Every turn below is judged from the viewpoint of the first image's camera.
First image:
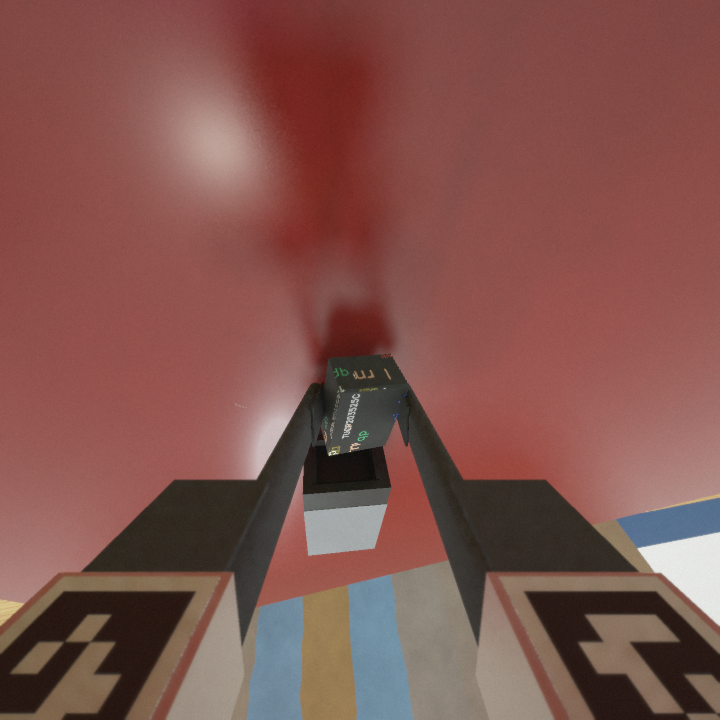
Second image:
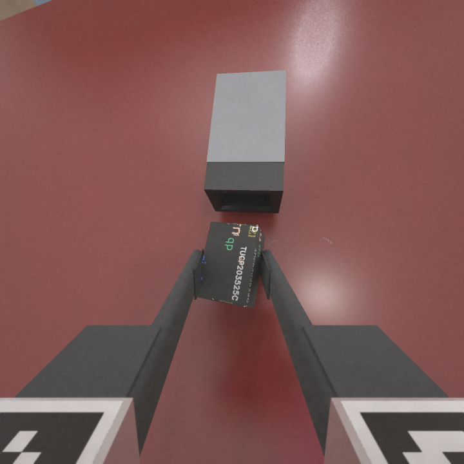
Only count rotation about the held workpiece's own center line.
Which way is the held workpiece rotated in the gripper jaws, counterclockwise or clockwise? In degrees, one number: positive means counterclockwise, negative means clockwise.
18
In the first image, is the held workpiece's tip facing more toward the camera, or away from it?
away
